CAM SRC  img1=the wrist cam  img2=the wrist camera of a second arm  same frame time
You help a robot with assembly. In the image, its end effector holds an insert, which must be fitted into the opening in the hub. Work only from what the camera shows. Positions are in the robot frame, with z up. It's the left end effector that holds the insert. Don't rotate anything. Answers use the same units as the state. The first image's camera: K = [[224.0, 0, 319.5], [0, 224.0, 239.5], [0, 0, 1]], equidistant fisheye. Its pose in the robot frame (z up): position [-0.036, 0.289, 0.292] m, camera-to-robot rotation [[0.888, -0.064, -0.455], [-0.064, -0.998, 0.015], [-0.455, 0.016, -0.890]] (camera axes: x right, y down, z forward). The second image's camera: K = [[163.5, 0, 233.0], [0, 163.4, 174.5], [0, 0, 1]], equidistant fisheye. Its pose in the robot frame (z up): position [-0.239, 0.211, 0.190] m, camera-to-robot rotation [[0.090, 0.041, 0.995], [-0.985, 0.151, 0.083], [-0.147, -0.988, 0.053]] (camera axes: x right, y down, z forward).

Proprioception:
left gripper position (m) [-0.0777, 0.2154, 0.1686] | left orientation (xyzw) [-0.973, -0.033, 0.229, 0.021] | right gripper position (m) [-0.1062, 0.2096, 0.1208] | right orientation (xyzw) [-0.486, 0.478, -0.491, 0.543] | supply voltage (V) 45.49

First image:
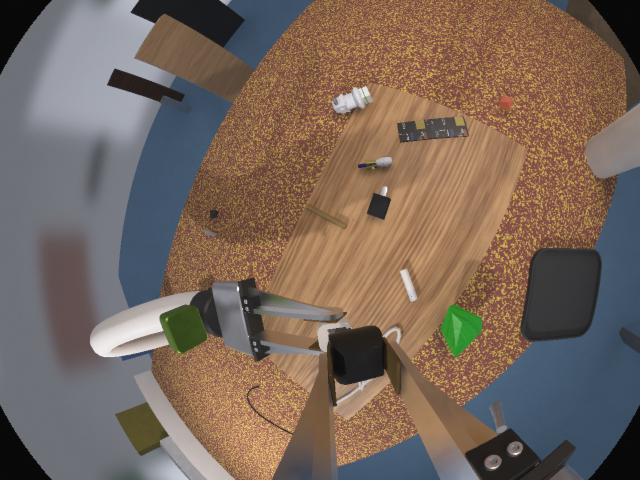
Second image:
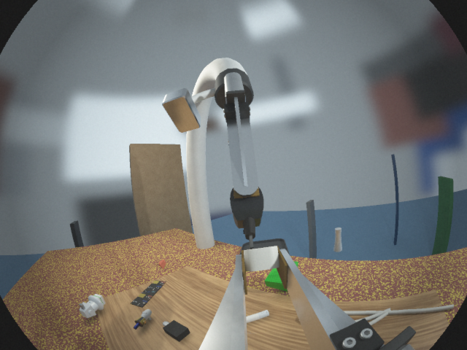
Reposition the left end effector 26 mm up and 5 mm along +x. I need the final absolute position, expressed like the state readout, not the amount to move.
[-0.0727, 0.2154, 0.1946]
